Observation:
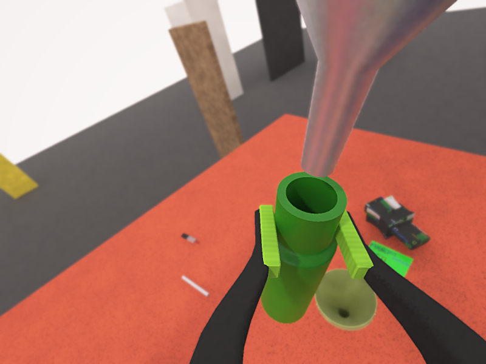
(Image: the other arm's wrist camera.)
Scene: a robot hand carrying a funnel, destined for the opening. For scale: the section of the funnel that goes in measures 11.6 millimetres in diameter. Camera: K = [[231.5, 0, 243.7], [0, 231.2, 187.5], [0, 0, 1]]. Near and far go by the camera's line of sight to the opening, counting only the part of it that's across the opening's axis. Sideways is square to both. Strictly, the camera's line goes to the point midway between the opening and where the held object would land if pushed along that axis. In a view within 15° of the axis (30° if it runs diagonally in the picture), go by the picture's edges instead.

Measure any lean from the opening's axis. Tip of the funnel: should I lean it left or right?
Right.

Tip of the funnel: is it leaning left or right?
Left.

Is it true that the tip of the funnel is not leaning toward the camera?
Yes

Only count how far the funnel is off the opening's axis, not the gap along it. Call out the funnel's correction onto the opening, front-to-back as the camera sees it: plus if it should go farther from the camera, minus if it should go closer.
+4.5 mm

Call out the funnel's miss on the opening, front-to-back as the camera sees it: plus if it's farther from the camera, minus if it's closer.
-4.5 mm

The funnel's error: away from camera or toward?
Toward the camera.
